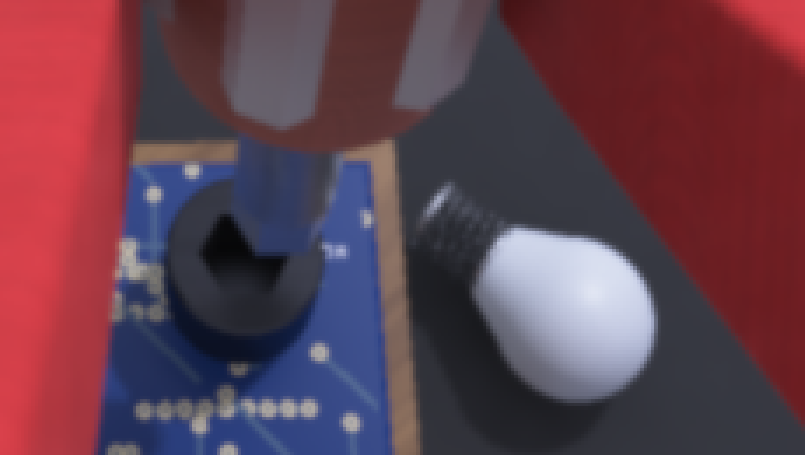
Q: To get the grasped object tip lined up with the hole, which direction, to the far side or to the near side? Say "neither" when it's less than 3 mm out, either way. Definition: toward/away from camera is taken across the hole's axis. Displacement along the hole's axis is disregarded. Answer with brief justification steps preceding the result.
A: Lower end at (279, 214), hole at (245, 252)
Gap along the axis ≈ 16.9 mm
Pushed straight in, it lands at (269, 267)
Its miss has a component of 9.2 px to the near side
Scale that way ≈ 9.72 px/mm
Offset = 9.2 / 9.72 = 0.9 mm
Answer: neither
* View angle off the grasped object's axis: 18°
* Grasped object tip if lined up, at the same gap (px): (253, 198)
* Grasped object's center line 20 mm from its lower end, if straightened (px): (294, 140)
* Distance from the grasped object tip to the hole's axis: 2.8 mm
